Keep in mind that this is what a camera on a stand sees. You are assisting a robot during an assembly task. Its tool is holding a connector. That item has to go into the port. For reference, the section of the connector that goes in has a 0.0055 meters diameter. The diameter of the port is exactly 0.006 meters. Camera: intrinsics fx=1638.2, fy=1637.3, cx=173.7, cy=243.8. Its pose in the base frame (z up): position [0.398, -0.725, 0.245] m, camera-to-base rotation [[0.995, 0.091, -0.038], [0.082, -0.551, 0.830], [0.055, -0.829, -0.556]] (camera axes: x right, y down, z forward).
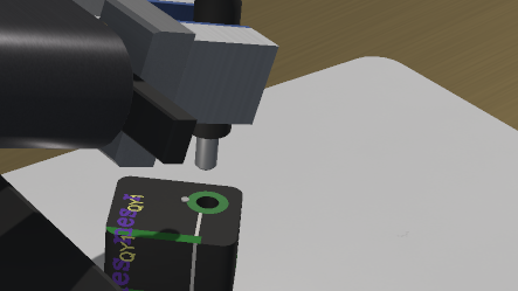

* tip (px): (205, 166)
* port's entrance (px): (207, 202)
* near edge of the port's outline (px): (207, 208)
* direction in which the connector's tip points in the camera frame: [-0.05, 0.83, 0.56]
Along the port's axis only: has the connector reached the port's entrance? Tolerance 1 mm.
no
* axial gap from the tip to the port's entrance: 14.7 mm
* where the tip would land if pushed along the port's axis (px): (201, 216)
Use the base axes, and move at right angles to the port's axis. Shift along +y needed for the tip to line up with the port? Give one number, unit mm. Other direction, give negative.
6.7
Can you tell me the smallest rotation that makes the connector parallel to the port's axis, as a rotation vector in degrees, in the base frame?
[0, 0, 0]
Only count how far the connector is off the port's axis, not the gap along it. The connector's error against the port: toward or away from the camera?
Toward
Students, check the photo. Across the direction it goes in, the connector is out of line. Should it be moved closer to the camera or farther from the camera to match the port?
Farther
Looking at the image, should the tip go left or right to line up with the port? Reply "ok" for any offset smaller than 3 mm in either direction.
ok
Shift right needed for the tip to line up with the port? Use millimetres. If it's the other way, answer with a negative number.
1.2
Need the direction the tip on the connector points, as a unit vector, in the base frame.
[0.00, 0.00, -1.00]
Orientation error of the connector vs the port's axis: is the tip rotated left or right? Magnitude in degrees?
0°
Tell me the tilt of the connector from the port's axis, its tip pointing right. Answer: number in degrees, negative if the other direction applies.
0
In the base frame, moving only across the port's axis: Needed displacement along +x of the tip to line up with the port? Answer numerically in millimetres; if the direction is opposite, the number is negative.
1.0
